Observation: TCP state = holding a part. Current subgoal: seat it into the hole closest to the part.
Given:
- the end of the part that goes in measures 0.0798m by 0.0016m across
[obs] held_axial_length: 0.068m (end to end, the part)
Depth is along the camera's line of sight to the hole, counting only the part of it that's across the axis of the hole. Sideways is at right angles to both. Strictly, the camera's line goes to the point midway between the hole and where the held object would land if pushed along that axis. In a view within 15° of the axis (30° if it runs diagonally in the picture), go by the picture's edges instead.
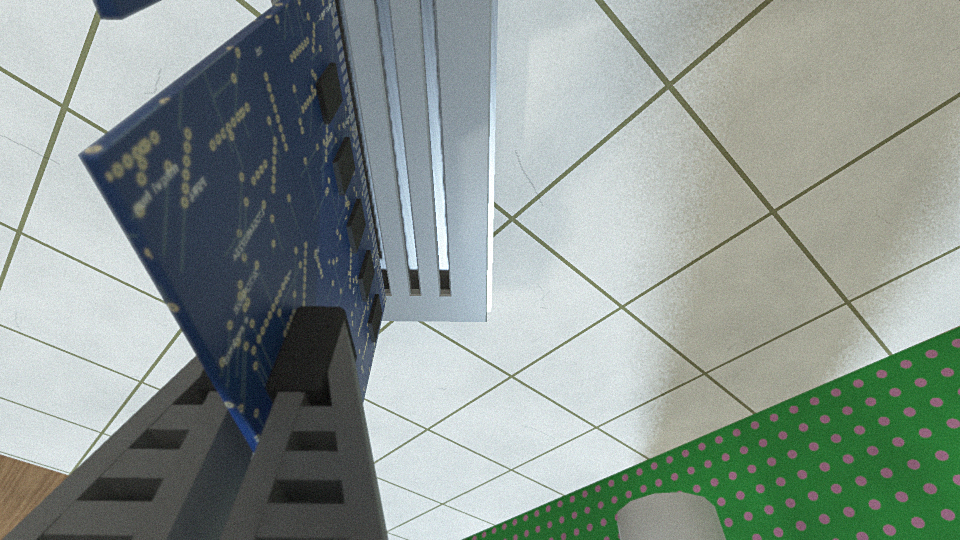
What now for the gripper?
It's lined up and straight, so slide it straight in.
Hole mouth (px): [363, 168]
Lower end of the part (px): [361, 172]
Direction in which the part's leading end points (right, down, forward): [0.01, -0.66, 0.75]
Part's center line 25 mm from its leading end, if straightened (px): [336, 238]
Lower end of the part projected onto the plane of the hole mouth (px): [363, 167]
